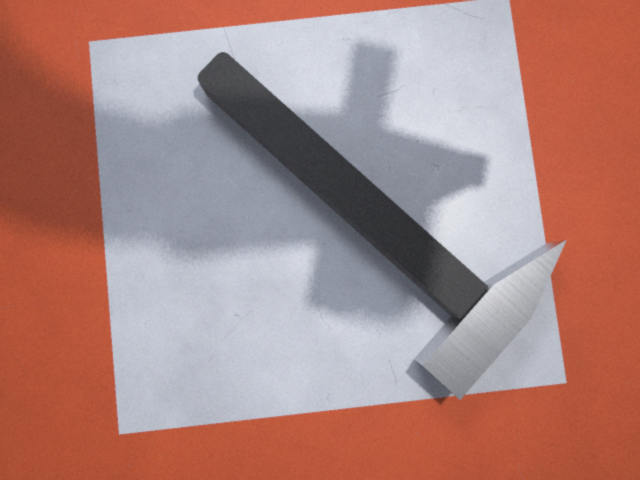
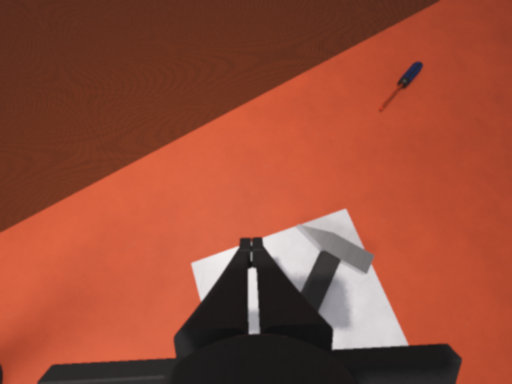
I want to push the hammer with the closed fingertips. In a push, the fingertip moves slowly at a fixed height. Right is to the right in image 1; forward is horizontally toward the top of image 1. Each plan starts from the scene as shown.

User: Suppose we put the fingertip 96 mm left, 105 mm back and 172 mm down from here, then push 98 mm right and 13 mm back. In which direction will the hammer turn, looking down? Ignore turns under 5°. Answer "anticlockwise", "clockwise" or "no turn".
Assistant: clockwise

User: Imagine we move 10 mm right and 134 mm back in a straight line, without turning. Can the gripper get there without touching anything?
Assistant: Yes

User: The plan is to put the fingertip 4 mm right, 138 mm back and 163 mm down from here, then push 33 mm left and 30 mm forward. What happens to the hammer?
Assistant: It slides, and turns counterclockwise by about 25° (seen from above).

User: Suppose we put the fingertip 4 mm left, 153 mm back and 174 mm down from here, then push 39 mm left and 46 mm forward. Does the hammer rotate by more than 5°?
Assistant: No.

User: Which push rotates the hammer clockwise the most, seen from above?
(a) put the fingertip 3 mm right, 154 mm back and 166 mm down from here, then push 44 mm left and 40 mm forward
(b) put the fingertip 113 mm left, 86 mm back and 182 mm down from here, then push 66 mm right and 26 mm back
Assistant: (b)

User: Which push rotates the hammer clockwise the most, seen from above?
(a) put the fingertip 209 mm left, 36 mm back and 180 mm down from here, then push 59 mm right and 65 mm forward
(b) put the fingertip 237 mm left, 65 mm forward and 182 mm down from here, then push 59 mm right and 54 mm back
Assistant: (a)

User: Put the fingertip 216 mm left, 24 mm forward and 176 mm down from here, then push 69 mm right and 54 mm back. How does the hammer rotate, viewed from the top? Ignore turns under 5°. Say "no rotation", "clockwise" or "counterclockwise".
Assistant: no rotation

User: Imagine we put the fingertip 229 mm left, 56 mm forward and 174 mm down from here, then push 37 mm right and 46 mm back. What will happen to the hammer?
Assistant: It slides along with almost no turn.
